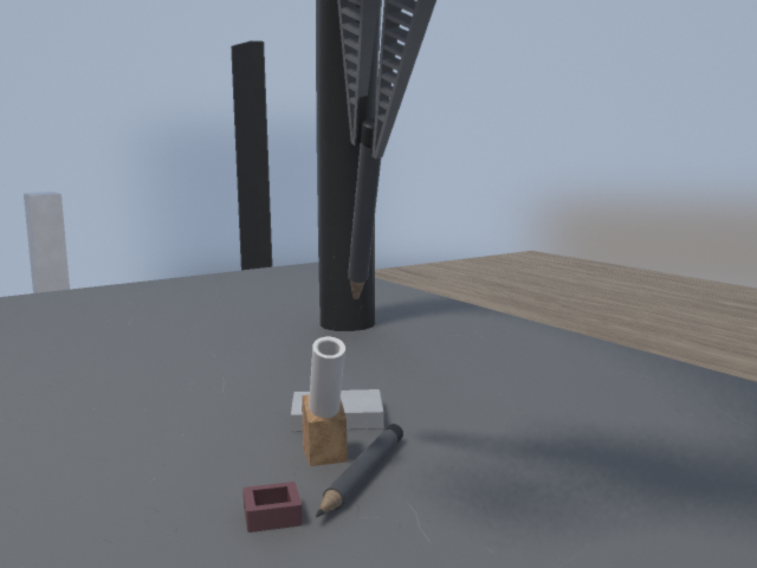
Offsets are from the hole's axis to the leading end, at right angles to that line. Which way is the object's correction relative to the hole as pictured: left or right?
Left
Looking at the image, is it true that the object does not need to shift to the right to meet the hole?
Yes
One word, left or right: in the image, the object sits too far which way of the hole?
right
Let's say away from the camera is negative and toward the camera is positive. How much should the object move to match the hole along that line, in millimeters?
+38 mm
